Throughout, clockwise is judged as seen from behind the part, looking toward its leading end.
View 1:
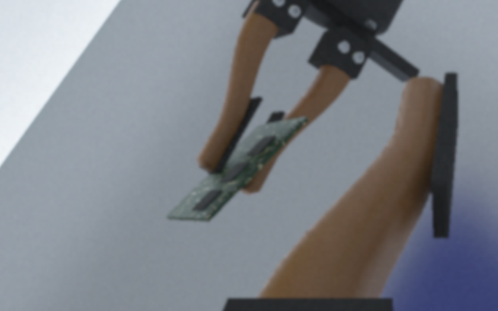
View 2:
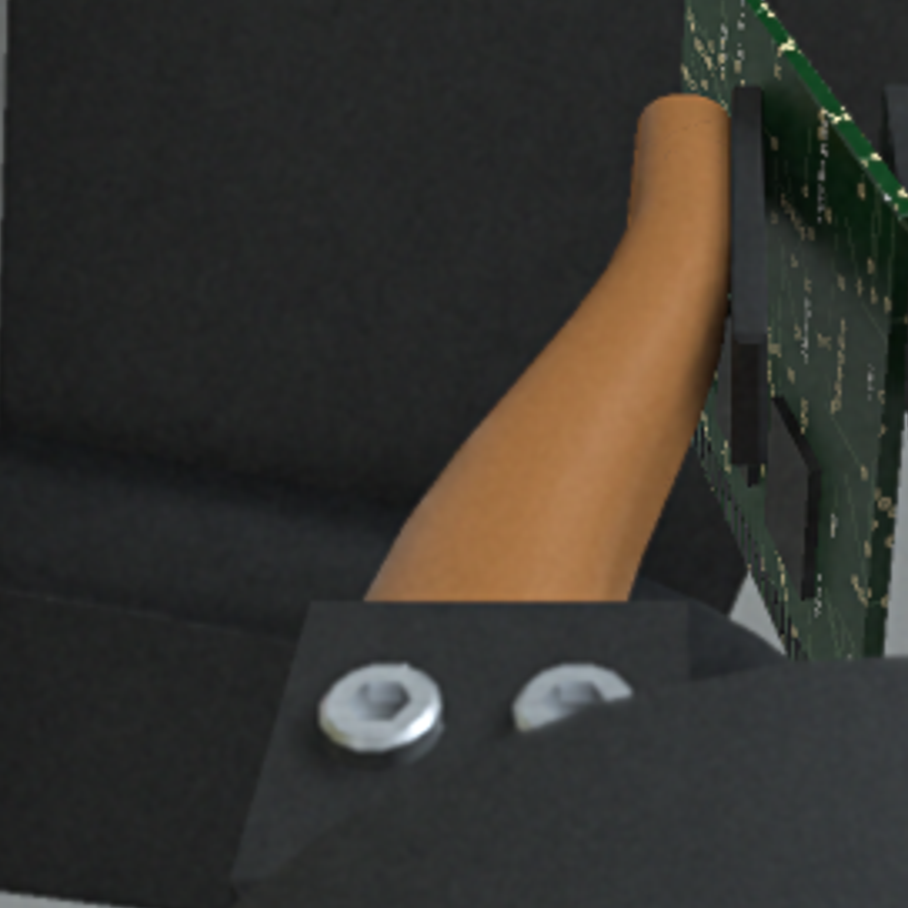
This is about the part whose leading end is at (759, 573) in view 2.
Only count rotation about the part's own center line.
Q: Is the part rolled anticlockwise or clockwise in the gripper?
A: anticlockwise
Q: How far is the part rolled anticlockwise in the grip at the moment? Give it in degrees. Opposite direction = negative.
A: 16.0
